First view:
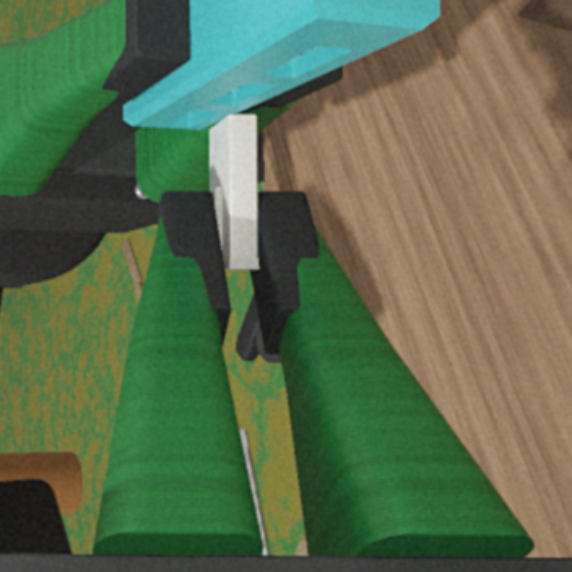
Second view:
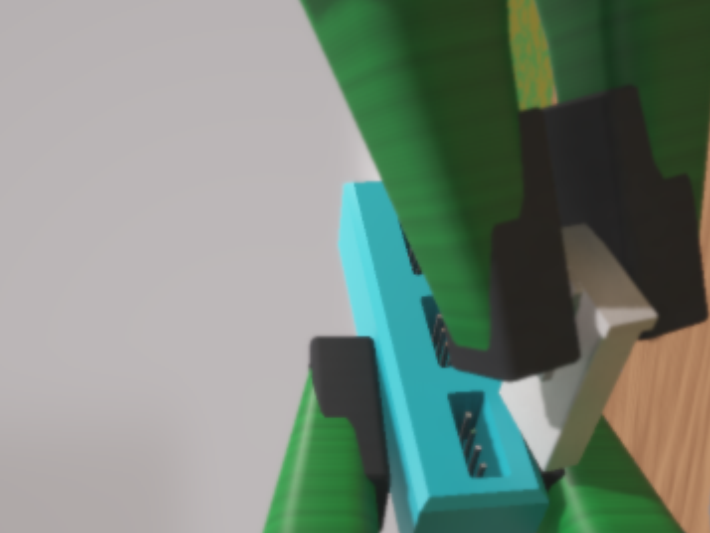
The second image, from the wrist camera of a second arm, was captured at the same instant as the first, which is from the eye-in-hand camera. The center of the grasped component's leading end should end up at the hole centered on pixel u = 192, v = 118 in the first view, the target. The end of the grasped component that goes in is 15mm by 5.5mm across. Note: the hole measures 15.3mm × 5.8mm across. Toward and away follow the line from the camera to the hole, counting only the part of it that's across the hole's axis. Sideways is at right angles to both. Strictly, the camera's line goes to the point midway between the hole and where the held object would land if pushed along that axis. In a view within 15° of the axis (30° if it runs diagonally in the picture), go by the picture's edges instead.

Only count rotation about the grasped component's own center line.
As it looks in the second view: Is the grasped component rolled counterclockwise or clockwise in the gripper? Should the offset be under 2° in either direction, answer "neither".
clockwise
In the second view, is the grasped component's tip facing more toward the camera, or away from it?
away
